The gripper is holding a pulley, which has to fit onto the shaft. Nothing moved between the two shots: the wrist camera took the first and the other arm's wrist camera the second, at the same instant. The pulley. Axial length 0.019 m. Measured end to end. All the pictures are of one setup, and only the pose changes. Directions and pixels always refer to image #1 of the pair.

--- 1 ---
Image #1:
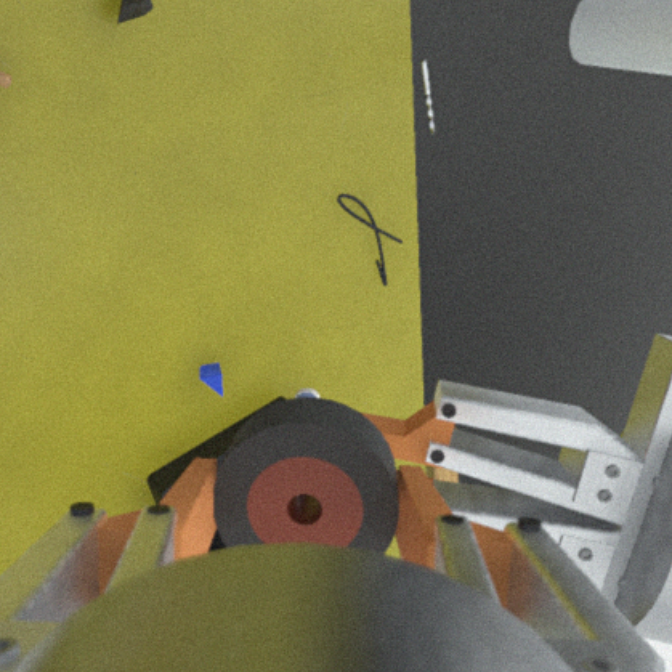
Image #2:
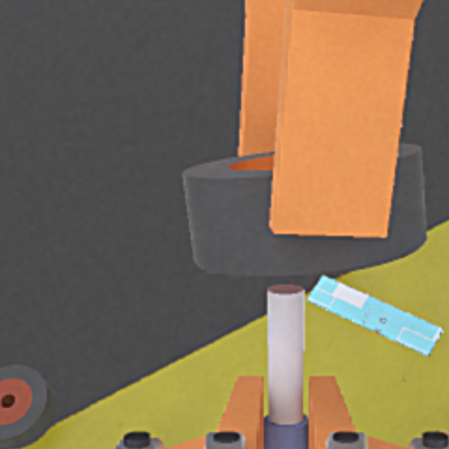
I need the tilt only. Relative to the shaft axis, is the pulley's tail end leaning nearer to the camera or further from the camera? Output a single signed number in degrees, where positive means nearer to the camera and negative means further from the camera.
-6
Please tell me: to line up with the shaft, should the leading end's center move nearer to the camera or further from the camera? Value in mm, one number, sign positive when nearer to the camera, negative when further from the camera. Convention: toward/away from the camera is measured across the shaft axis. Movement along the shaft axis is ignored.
-4.9
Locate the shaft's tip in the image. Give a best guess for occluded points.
(294, 476)
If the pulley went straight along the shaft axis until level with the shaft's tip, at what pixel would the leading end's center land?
(311, 463)
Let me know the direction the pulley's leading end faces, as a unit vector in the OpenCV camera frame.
[0.08, -0.33, 0.94]

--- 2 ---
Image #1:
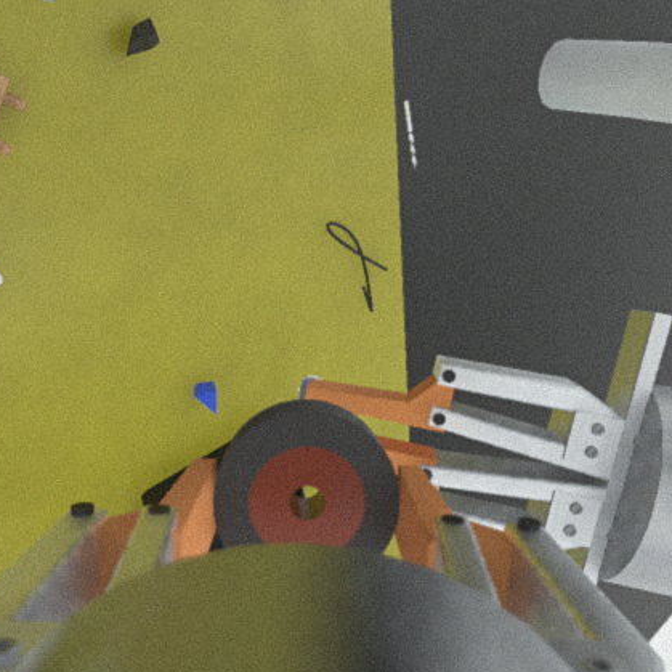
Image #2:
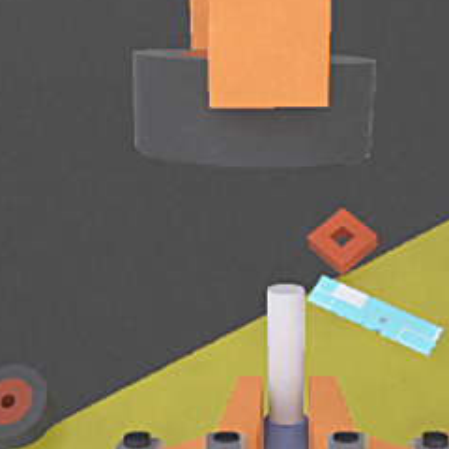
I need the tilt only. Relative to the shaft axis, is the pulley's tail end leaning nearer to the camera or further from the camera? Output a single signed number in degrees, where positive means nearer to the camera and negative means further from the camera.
2
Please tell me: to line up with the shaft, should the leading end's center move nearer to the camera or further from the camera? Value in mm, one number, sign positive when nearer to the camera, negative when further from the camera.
6.3
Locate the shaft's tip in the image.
(310, 434)
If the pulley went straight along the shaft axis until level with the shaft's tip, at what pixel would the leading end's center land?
(306, 453)
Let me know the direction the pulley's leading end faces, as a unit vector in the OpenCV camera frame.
[-0.05, -0.14, 0.99]

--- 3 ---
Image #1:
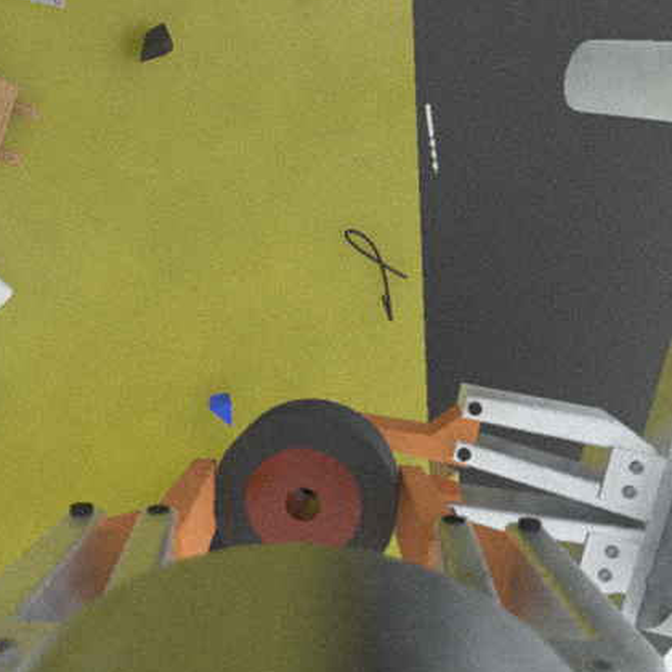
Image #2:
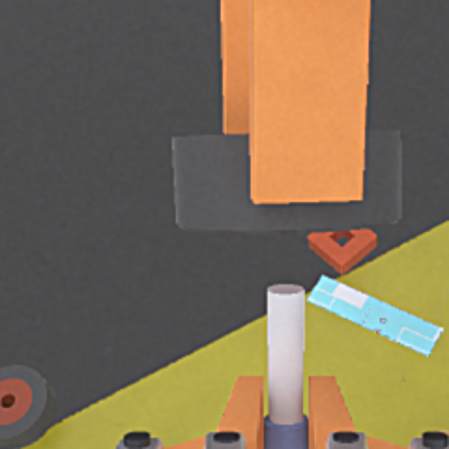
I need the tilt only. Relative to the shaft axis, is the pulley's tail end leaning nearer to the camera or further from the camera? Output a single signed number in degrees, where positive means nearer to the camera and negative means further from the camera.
-1
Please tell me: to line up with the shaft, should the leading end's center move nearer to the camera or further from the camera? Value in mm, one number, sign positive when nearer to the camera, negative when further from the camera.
-1.3
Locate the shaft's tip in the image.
(326, 471)
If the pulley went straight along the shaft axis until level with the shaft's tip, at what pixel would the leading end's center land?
(314, 466)
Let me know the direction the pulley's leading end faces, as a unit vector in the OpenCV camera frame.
[0.15, -0.17, 0.97]

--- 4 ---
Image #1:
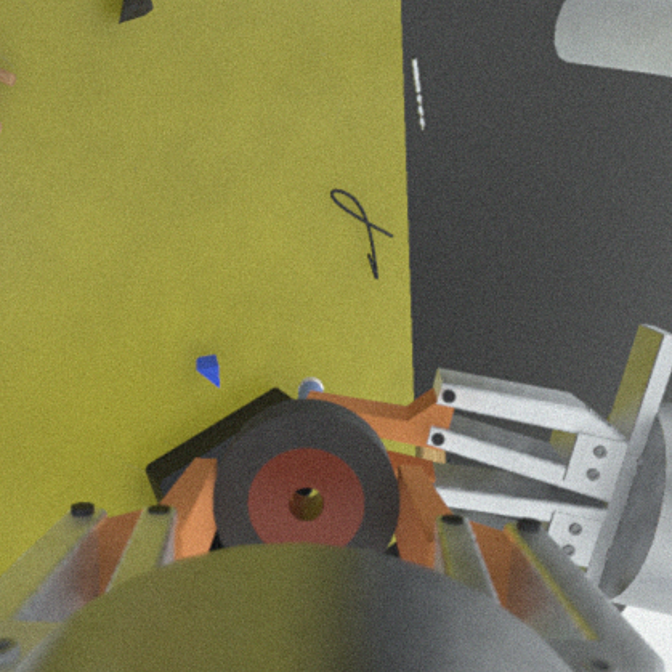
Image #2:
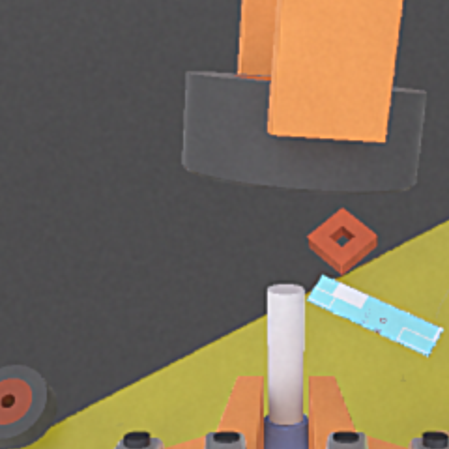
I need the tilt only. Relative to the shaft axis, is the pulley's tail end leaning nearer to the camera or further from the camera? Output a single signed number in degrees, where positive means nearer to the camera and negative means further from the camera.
5
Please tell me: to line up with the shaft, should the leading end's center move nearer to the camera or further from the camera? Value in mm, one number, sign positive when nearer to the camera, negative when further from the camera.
-2.8
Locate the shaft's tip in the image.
(306, 458)
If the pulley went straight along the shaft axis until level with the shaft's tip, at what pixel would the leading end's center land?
(308, 450)
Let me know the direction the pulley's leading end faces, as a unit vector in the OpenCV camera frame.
[0.00, -0.17, 0.99]

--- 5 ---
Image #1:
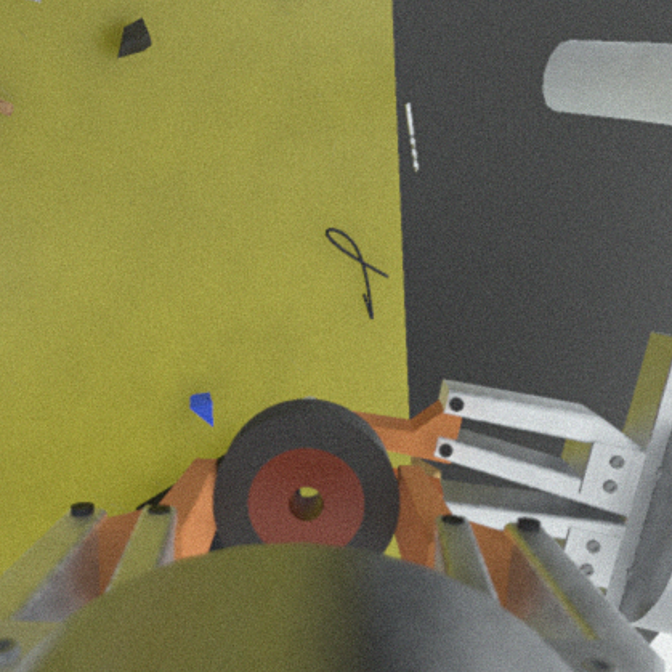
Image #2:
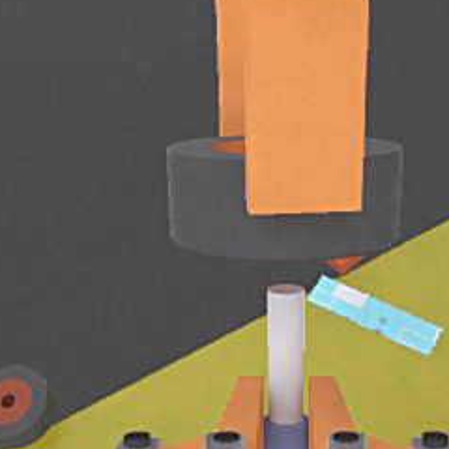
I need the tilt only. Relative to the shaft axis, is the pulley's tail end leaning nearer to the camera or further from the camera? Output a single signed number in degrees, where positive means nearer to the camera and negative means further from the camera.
0
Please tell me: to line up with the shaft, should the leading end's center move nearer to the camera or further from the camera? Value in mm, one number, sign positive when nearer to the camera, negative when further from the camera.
0.0
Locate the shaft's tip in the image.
(307, 468)
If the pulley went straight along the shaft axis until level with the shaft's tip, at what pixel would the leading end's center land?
(307, 468)
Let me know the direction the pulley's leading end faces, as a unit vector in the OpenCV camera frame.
[0.00, -0.17, 0.99]

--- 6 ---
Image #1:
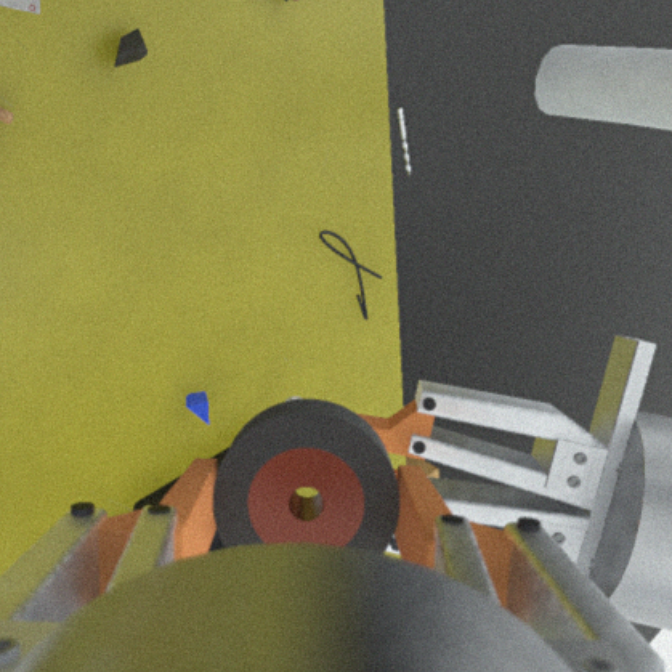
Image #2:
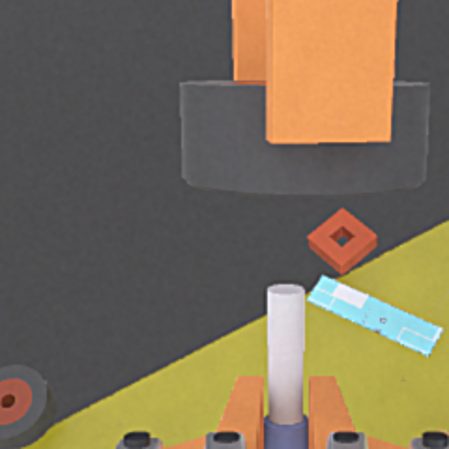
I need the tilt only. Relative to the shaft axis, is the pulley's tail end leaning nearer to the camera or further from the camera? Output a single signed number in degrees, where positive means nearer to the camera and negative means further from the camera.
0
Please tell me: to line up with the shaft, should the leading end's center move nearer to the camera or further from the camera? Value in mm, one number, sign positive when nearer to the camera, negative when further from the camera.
-3.1
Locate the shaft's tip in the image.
(287, 464)
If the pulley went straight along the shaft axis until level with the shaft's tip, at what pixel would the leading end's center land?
(308, 456)
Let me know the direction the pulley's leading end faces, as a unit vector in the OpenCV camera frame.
[0.01, -0.16, 0.99]
